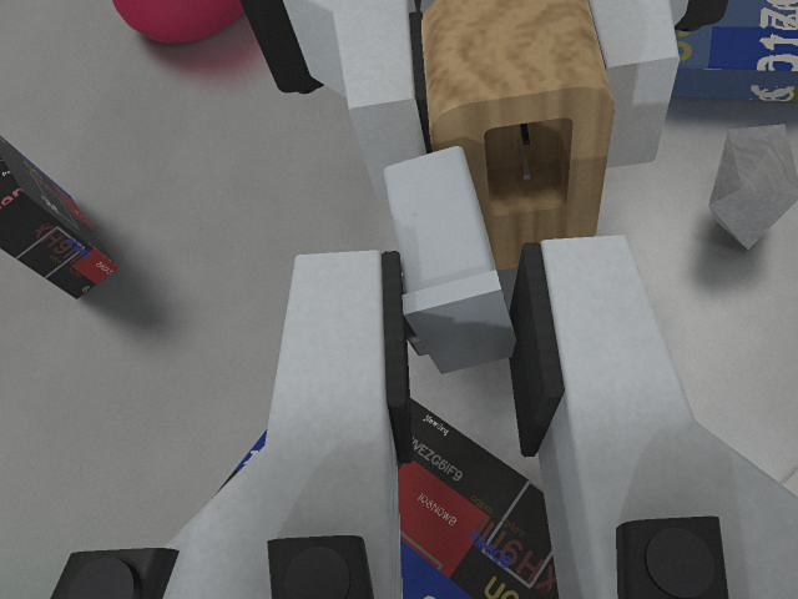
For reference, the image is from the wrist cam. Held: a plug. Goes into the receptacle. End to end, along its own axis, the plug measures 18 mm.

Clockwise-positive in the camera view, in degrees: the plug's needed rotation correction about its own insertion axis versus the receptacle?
6°
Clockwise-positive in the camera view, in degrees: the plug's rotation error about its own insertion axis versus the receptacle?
-6°
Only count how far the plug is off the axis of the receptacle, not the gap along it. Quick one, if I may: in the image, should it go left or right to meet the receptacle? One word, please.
right
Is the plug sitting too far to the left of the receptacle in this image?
Yes
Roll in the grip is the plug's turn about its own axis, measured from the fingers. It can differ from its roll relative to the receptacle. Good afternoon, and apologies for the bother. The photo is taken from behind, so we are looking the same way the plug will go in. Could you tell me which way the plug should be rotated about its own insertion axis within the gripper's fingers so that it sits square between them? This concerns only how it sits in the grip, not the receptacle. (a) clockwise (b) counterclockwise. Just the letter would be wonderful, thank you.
a
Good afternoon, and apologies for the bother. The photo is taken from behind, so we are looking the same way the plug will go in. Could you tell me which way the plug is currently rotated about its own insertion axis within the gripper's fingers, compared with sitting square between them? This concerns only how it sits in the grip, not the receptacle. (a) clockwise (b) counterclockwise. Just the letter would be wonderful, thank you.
b
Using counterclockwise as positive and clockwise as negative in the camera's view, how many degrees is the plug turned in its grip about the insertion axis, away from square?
+12°
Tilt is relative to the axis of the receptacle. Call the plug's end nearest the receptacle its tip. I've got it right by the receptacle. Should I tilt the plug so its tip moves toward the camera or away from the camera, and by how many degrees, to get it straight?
Tip away from the camera, 2°
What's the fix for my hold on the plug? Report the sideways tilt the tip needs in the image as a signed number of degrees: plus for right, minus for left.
6°
